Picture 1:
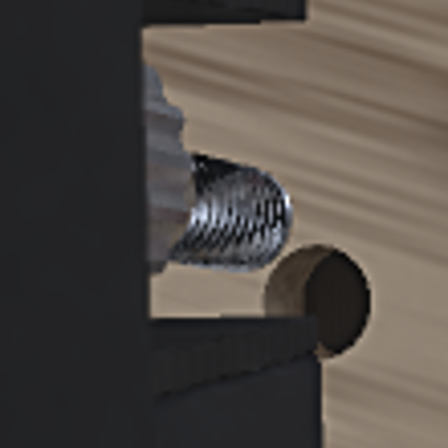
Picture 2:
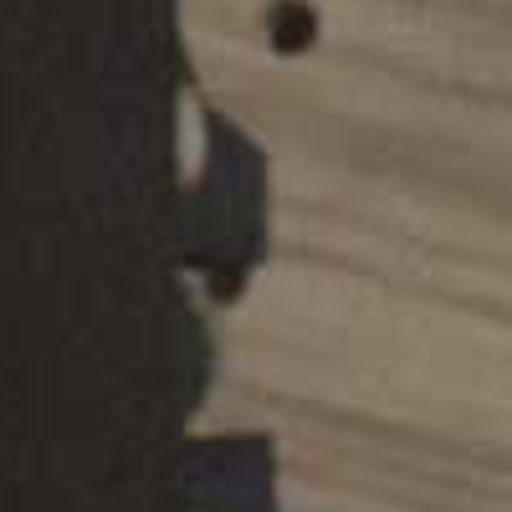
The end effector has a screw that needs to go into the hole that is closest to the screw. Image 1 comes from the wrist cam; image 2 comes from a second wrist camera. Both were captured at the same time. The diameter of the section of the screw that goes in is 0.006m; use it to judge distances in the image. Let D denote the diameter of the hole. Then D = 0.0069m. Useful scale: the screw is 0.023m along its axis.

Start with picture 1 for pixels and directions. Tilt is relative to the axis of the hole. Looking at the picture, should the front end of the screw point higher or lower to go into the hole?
higher

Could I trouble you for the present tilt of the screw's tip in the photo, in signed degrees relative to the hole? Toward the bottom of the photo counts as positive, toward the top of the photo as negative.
+4°

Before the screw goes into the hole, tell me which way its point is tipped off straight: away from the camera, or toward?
Toward

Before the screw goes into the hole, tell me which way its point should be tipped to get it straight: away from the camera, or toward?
Away

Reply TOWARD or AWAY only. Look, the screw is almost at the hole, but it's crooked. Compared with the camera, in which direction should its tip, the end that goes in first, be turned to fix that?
AWAY

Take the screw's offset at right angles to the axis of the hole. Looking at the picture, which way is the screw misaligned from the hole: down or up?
Up

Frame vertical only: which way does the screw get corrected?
Toward the bottom

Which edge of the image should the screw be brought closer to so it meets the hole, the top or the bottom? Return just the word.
bottom
